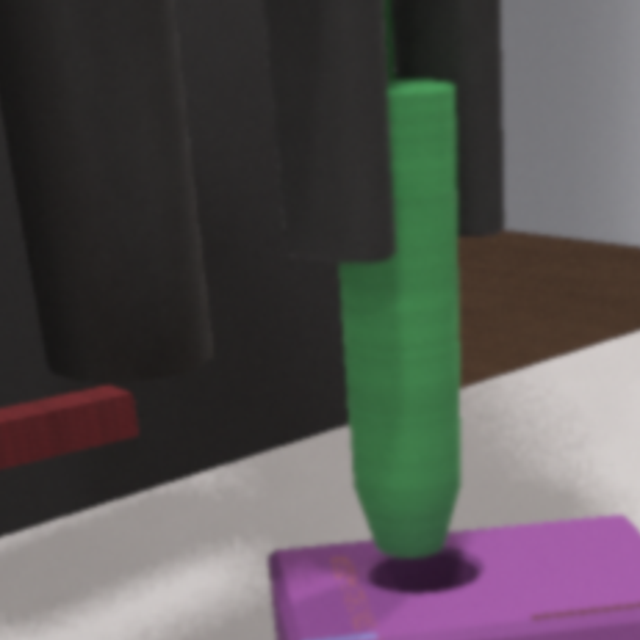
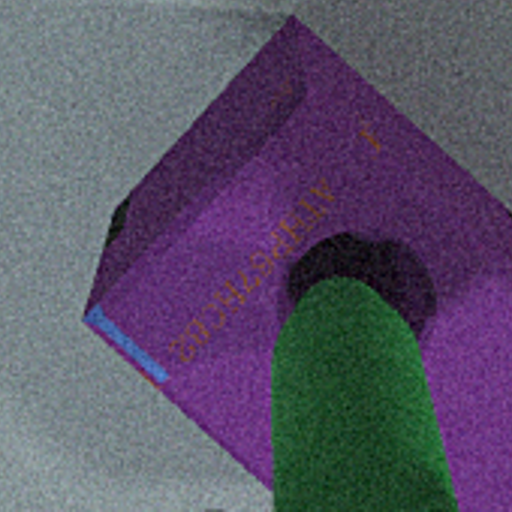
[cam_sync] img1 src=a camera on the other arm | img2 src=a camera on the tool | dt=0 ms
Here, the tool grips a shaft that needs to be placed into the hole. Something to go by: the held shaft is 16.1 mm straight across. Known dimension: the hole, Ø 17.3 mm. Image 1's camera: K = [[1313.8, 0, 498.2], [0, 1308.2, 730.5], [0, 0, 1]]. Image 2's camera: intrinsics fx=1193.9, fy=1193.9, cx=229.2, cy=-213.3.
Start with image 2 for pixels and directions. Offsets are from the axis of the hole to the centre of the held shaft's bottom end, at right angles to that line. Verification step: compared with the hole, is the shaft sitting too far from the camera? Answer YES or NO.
NO
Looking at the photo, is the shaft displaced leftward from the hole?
Yes
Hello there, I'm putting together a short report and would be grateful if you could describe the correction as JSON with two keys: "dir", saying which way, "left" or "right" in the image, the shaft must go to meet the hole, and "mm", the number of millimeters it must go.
{"dir": "right", "mm": 2.1}
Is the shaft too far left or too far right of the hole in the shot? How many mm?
Left, 2.1 mm
